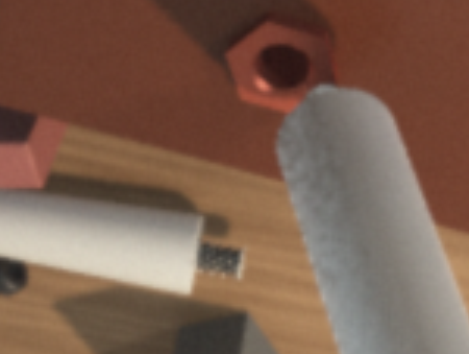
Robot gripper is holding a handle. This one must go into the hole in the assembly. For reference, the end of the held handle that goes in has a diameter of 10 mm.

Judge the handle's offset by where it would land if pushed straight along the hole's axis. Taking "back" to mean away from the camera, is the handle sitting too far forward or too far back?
too far back
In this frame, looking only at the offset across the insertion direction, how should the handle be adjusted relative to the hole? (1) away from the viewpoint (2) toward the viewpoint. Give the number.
2
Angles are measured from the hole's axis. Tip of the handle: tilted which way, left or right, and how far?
13° to the left
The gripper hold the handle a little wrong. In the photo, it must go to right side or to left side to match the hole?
Left side
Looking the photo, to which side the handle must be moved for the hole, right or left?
Left
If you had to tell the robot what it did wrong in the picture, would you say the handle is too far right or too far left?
I'd say it's too far right.
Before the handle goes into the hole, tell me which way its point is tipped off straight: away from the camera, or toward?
Away
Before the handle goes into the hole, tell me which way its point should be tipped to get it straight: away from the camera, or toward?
Toward
